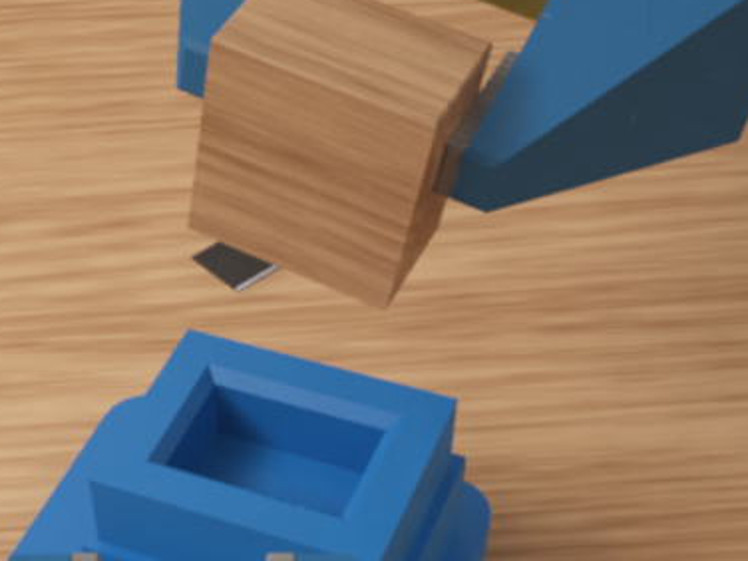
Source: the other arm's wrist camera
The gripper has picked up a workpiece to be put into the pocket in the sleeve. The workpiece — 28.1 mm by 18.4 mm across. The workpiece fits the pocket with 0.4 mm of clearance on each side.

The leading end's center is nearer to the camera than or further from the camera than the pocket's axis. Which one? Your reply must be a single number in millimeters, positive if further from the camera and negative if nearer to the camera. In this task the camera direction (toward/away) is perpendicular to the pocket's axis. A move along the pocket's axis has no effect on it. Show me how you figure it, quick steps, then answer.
Leading end at (313, 229), pocket at (275, 438)
Gap along the axis ≈ 41.0 mm
Pushed straight in, it lands at (312, 447)
Its miss has a component of 9.5 px nearer to the camera
Scale that way ≈ 4.71 px/mm
Offset = 9.5 / 4.71 = 2.0 mm
Answer: -2.0

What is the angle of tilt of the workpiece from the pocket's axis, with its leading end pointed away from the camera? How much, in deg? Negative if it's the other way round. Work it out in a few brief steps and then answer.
If it were straight, the workpiece would be seen about 52° from end-on
It's seen about 49° from end-on
Its upper end leans 52 - 49 = 3° nearer to the camera, so its leading end points further from the camera
Answer: 3

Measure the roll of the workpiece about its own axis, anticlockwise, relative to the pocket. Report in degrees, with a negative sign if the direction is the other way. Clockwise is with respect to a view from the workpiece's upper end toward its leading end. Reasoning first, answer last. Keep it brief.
Across its leading end, its midline runs from (218, 190) to (411, 270)
Matched to the pocket, that would run from (216, 193) to (413, 267)
So it's rolled about 3° clockwise
Answer: -3

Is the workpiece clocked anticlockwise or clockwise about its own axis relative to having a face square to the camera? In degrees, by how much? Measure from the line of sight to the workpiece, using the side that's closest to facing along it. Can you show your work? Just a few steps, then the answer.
Across its leading end, its midline runs from (218, 190) to (411, 270)
Square to the camera, that would run from (209, 208) to (419, 251)
So it's rolled about 16° clockwise
Answer: 16° clockwise

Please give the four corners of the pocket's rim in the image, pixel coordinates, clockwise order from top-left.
(214, 374), (386, 421), (342, 508), (163, 456)

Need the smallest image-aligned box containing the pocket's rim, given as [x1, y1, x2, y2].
[163, 374, 386, 508]

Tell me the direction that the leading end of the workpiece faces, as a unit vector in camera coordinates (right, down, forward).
[-0.09, 0.59, 0.80]

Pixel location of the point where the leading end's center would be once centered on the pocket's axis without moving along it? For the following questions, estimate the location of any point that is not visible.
(271, 221)
